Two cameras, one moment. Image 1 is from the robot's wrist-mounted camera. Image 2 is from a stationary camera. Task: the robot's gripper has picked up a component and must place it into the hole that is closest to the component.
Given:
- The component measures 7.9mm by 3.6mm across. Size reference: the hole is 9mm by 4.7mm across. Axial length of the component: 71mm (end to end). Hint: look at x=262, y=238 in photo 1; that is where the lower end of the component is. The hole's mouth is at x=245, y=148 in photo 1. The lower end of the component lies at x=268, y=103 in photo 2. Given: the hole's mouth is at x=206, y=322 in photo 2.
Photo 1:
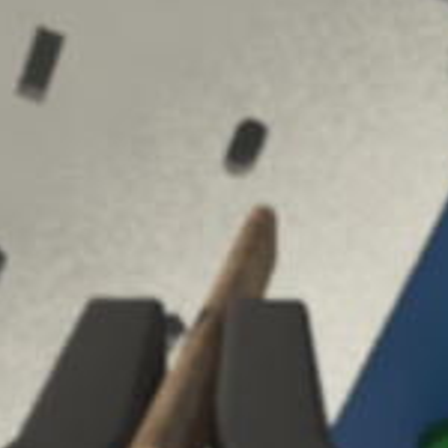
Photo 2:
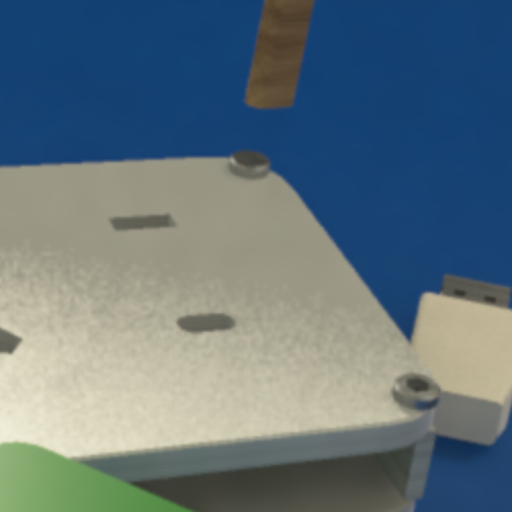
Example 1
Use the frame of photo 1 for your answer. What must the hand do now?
Swing the component's rear end 5° right and 9° away from the camera, pivoting on its leading end. Twist it 23° clockwise, as seen from its rear end. Move the component 3.4 mm left and 3.0 mm away from the camera. Then guide it straight in.
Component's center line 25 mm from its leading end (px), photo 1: x=235, y=302
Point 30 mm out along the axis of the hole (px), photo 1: x=233, y=236
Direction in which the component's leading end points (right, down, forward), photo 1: [0.08, -0.35, 0.93]
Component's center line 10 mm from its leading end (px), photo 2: x=283, y=32
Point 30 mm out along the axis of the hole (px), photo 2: x=230, y=139
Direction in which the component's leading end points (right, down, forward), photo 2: [-0.22, 0.88, 0.42]
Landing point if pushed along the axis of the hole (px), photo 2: x=236, y=329
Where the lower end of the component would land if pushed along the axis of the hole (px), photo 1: x=272, y=130
